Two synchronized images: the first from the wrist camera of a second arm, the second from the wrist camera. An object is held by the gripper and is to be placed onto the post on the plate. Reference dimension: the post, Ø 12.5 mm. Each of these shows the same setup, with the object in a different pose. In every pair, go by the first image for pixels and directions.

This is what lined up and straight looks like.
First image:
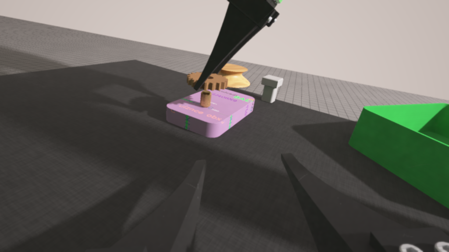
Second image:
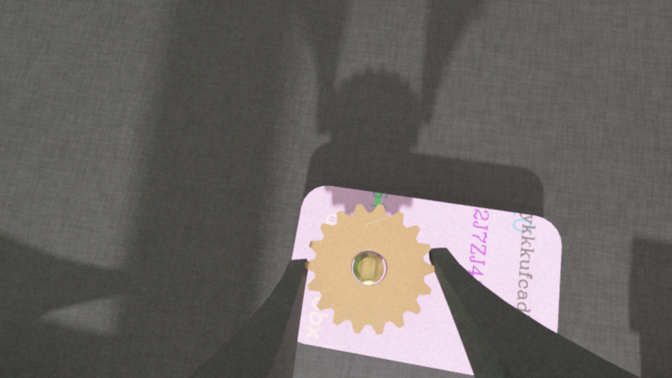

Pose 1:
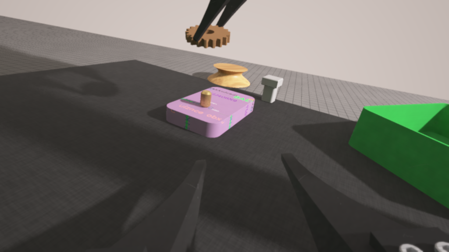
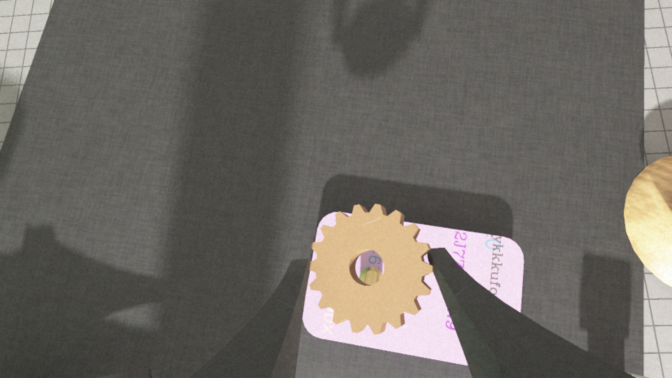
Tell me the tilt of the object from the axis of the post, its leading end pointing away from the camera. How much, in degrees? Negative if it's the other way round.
15

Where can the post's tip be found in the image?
(206, 91)

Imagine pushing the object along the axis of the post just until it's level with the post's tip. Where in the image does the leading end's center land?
(203, 90)

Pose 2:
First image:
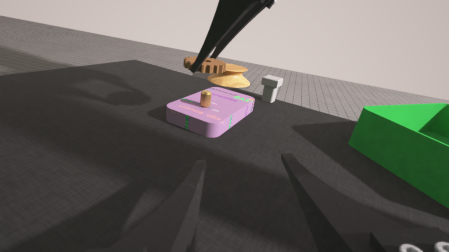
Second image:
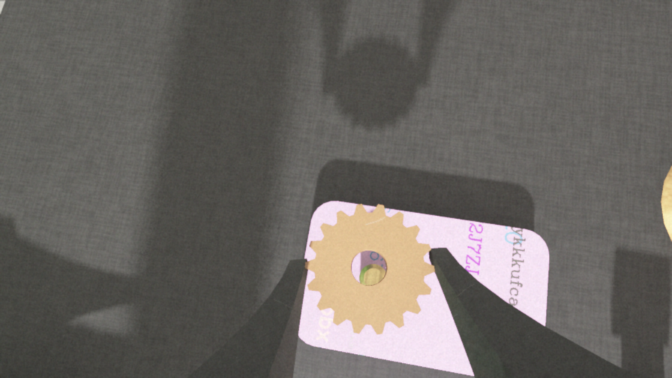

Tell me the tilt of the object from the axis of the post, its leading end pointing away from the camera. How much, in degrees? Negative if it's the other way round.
0

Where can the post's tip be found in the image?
(206, 91)

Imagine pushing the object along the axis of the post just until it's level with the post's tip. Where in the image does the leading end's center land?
(202, 91)

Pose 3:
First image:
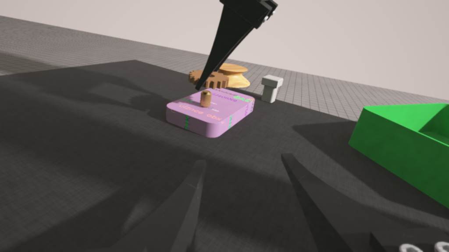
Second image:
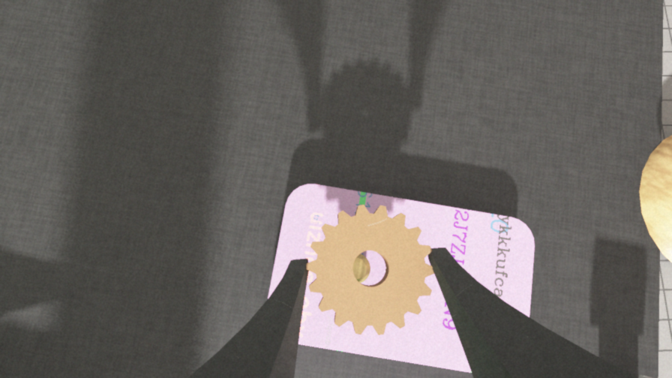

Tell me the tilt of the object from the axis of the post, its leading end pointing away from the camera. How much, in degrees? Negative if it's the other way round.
1

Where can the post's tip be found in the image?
(206, 91)

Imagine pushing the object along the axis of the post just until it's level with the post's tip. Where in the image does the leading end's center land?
(207, 90)

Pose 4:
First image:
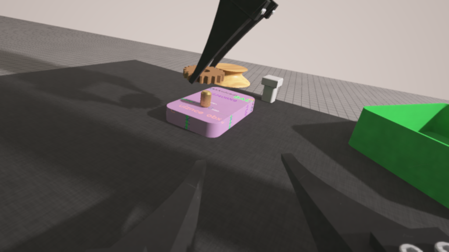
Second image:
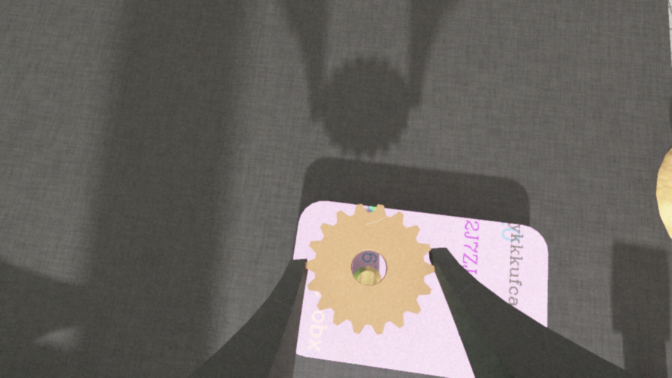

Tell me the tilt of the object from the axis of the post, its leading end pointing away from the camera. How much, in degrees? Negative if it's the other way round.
2

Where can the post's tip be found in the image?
(206, 91)

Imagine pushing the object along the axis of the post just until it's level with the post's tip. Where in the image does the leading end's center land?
(202, 90)

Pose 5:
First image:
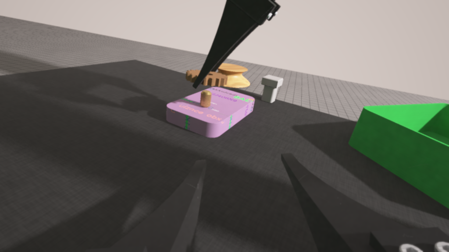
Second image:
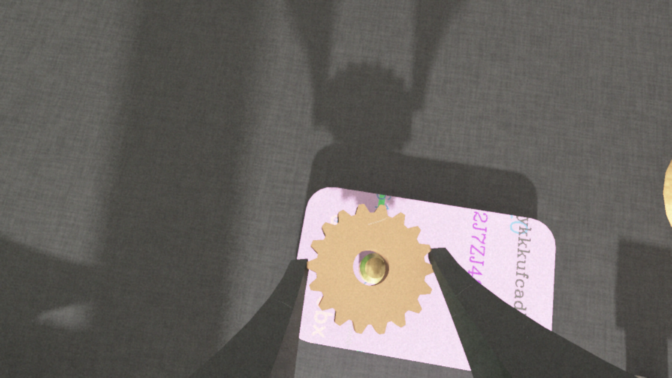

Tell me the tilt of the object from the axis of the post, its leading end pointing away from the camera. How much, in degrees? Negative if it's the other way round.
-4

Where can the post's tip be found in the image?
(206, 91)

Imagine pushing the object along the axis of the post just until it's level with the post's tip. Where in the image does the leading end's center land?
(205, 92)
